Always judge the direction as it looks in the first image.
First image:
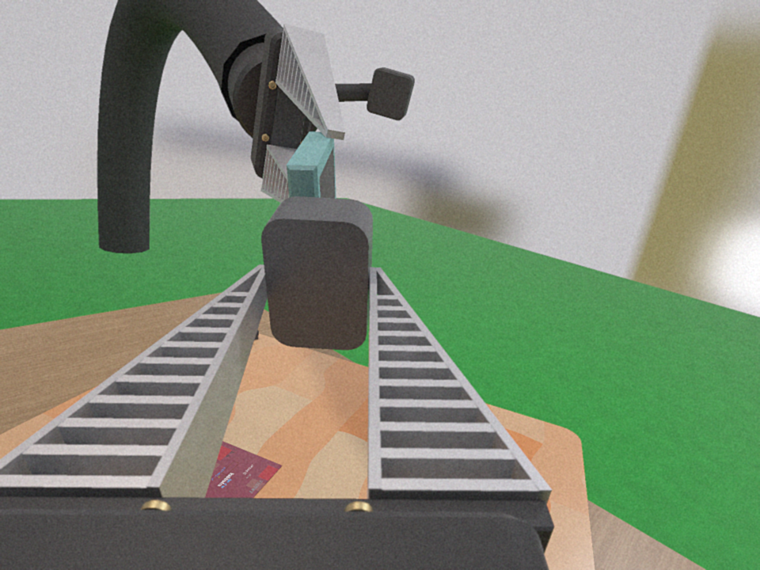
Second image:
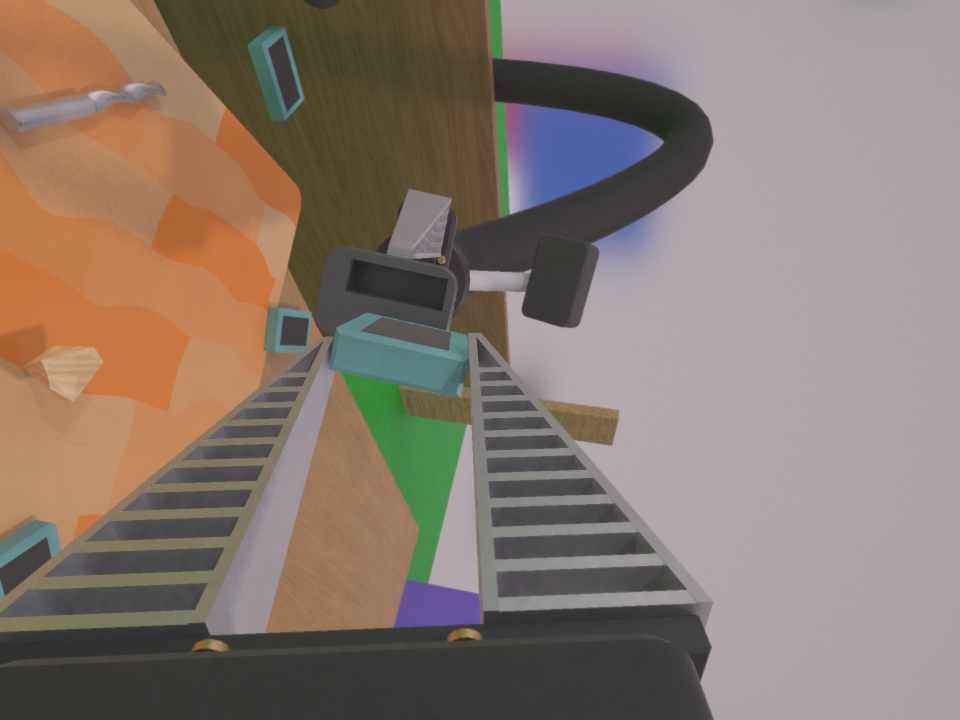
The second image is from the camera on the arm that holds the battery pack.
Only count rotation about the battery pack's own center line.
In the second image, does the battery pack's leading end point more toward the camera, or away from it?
away

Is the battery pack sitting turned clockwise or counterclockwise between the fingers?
counterclockwise

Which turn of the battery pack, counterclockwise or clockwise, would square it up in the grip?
clockwise
